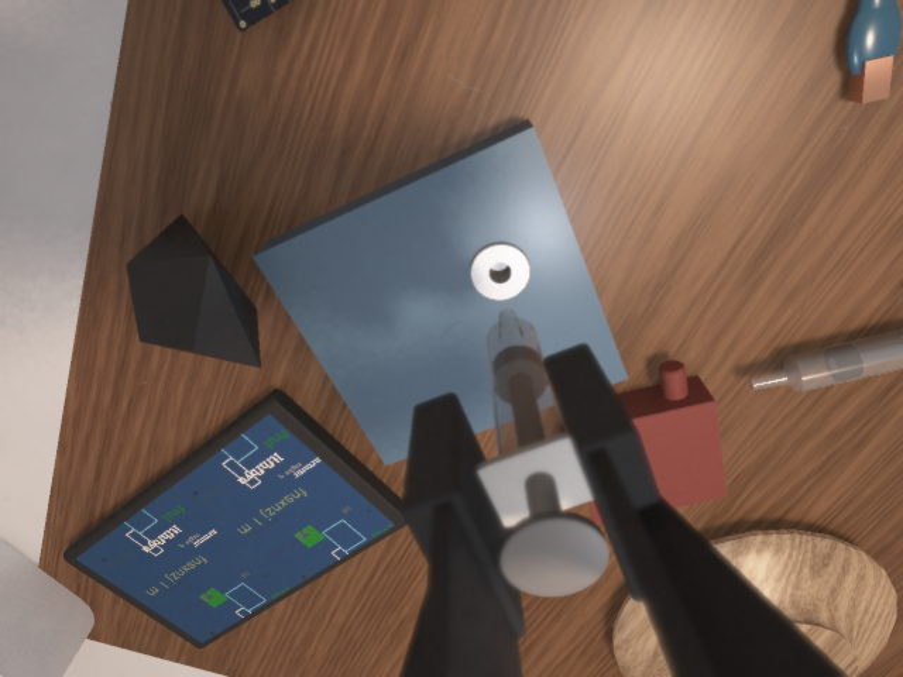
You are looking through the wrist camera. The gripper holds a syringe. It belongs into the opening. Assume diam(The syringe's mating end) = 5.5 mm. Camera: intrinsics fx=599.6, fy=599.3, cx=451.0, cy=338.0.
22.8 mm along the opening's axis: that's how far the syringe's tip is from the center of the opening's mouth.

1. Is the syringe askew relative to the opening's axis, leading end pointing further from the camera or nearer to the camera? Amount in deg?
0 deg

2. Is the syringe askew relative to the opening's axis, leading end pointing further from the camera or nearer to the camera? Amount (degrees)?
0 deg

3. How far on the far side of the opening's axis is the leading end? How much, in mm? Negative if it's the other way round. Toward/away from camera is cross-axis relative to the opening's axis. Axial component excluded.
2.5

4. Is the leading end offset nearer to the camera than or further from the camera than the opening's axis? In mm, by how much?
Further, 2.5 mm

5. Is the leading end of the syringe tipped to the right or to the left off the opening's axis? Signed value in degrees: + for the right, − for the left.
-1
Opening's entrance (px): (500, 273)
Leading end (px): (507, 316)
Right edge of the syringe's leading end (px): (516, 314)
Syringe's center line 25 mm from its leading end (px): (517, 367)
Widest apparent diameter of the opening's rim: 23 px
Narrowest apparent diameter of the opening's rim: 21 px
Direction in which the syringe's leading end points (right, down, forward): [0.00, -0.46, 0.89]
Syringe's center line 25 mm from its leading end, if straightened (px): (515, 367)
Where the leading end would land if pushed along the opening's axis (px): (501, 281)
